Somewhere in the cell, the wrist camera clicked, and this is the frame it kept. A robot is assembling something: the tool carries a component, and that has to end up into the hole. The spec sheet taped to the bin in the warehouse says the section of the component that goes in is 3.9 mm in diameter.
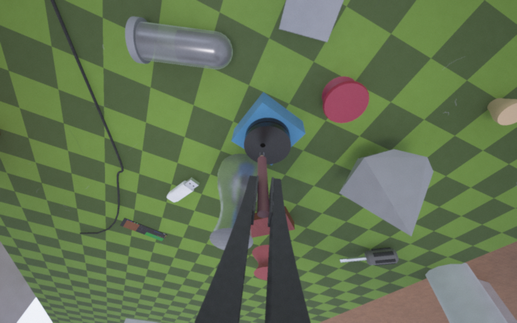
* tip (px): (261, 153)
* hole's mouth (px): (262, 145)
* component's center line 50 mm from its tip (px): (263, 202)
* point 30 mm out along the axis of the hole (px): (261, 169)
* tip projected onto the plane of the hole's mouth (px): (262, 149)
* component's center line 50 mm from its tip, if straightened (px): (259, 200)
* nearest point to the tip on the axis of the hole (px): (262, 149)

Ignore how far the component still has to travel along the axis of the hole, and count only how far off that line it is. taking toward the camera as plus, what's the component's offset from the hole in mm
-3.8 mm

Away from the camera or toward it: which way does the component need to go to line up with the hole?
toward
